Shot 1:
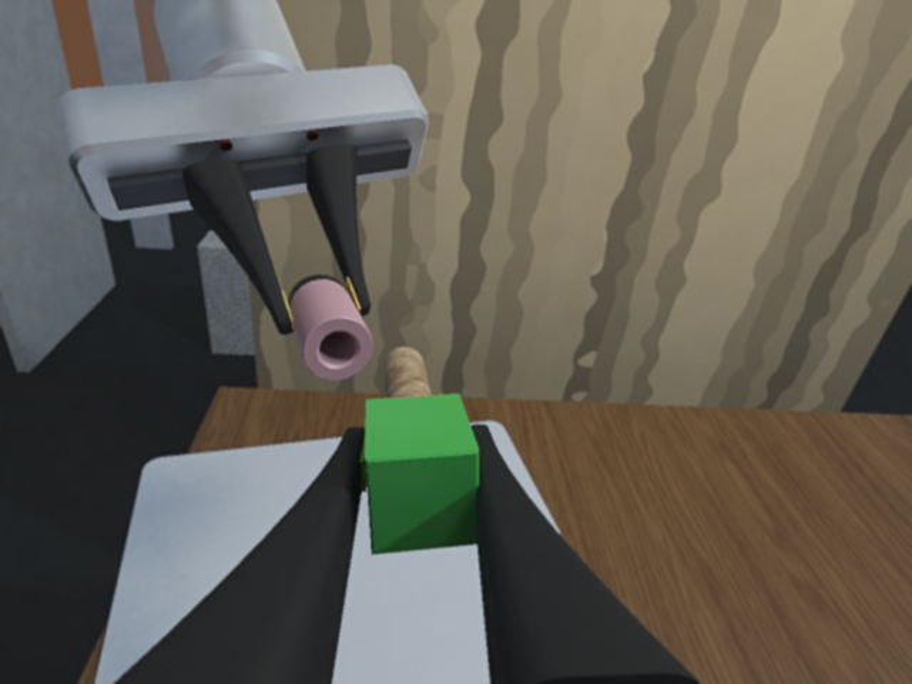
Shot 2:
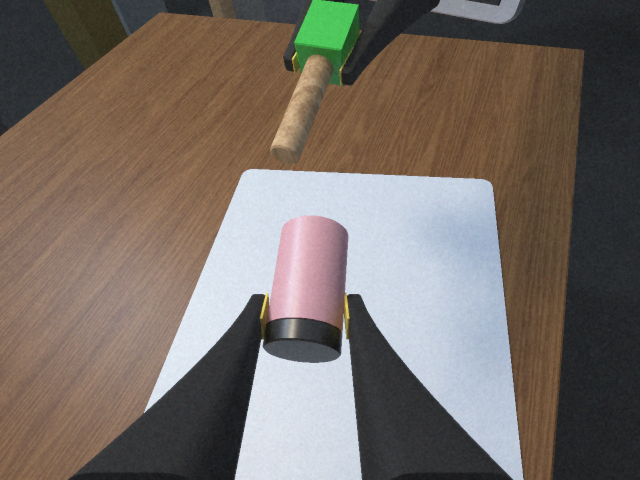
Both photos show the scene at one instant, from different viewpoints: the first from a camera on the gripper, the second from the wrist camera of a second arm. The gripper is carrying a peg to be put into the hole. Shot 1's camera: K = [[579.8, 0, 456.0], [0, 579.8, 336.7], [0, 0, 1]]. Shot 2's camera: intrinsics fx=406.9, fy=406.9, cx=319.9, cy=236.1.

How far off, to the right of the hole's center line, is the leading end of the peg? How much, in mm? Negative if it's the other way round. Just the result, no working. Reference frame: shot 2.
-15.4
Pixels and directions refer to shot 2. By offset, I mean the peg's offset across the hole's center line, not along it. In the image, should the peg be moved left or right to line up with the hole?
Right
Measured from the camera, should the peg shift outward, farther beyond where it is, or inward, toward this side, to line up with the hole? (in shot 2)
Outward
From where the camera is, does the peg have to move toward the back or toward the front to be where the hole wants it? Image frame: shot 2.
back
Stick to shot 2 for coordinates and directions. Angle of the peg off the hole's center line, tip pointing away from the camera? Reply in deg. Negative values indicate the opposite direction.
11.9
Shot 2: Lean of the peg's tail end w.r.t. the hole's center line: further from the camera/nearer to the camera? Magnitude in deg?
nearer, 11.9°
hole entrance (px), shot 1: x=338, y=349
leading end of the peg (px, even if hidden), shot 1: x=403, y=365
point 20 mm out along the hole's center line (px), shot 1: x=350, y=378
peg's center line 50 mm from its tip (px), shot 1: x=415, y=445
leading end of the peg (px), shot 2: x=284, y=156
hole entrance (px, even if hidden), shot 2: x=315, y=233
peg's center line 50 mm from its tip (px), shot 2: x=322, y=59
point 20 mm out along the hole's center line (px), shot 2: x=320, y=189
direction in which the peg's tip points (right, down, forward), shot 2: [-0.30, 0.89, -0.34]
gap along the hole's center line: 29.8 mm
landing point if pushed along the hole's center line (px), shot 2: x=272, y=220
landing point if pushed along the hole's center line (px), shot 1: x=378, y=323
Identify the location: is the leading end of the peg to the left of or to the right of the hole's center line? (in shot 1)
right
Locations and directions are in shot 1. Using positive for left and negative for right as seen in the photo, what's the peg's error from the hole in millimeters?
-15.9 mm
